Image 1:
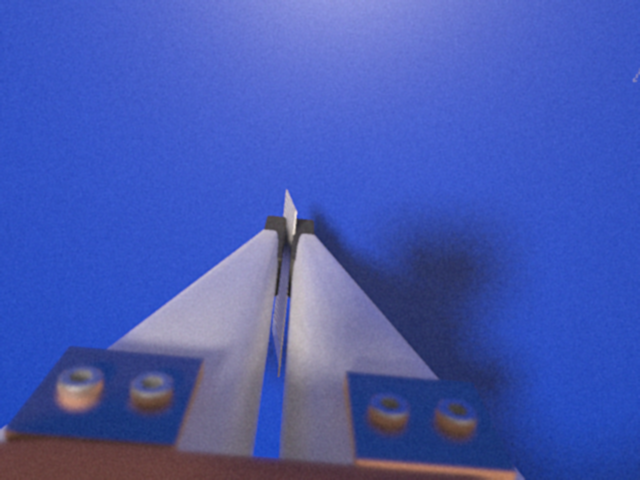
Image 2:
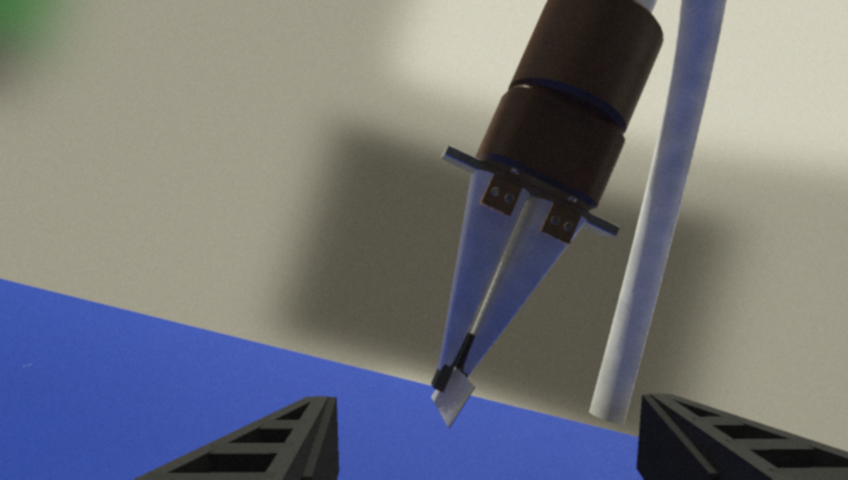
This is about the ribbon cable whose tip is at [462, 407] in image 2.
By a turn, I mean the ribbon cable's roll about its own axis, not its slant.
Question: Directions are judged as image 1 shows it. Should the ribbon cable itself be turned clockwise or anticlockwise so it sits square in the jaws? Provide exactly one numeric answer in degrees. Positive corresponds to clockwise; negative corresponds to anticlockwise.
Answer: 9
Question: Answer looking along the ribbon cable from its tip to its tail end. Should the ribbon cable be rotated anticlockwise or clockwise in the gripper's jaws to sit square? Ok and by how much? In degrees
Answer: anticlockwise, 9°
